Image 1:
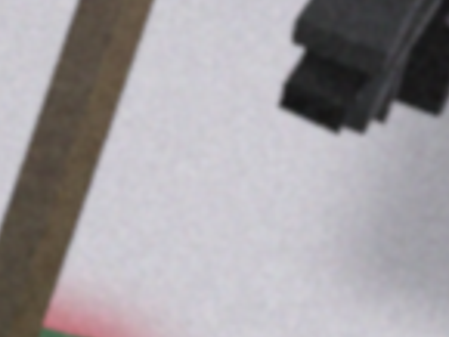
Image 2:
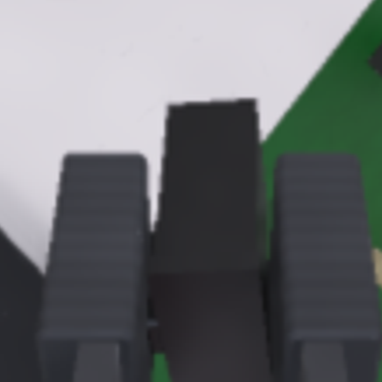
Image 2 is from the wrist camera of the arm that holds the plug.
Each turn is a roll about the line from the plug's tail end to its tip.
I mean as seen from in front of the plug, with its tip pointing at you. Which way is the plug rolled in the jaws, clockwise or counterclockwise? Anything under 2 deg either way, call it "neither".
clockwise
